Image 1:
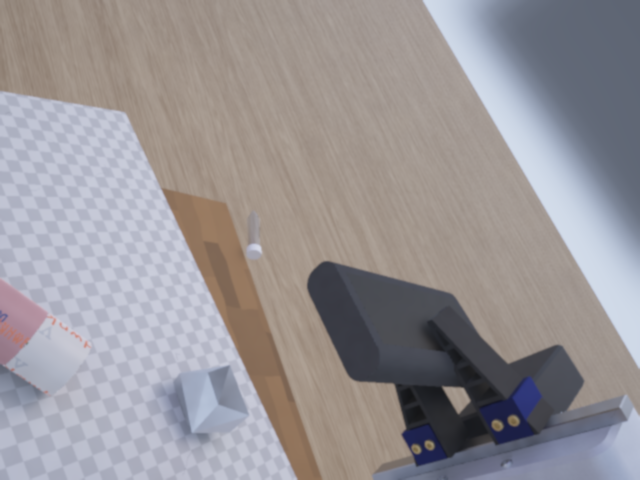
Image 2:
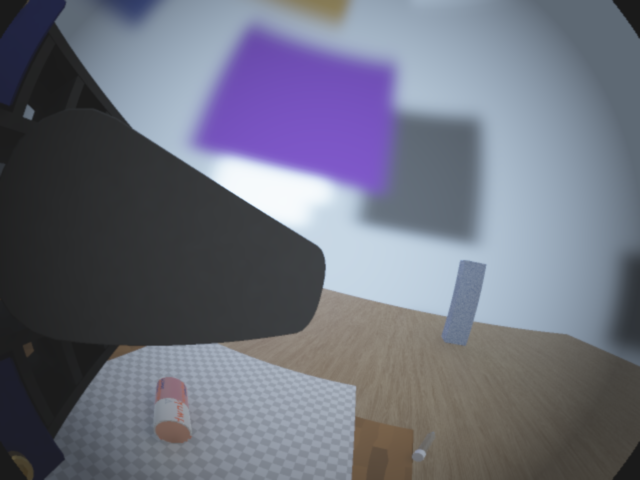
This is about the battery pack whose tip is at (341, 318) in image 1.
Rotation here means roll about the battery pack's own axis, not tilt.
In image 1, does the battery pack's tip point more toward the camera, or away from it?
toward
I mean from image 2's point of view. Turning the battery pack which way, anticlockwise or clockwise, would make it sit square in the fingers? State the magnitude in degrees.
17° anticlockwise
